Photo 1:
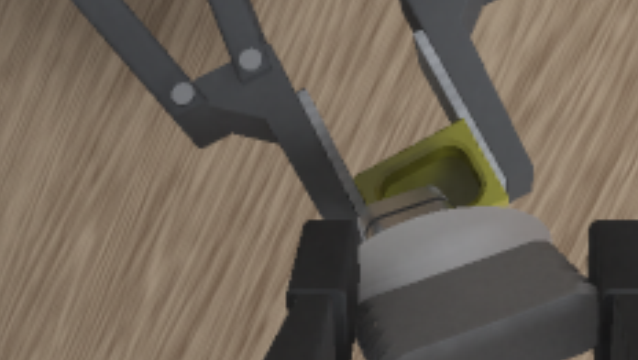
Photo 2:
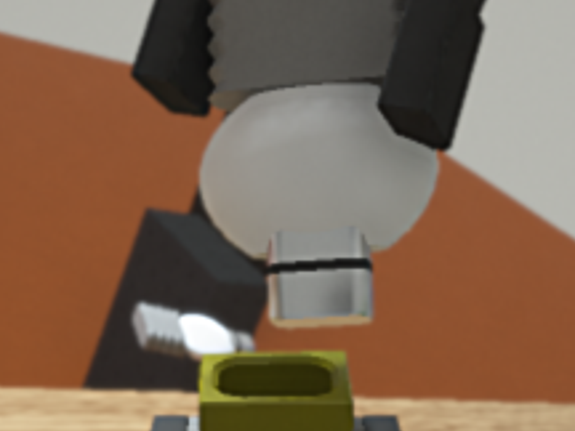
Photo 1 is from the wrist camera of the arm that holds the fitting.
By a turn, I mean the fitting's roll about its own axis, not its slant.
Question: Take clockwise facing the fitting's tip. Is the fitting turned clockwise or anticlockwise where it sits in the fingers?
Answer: Clockwise

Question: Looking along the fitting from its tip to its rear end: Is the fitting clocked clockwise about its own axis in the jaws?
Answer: Yes

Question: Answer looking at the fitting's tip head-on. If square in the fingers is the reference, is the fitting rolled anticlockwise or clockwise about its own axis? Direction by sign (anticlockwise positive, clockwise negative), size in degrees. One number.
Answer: -14.0
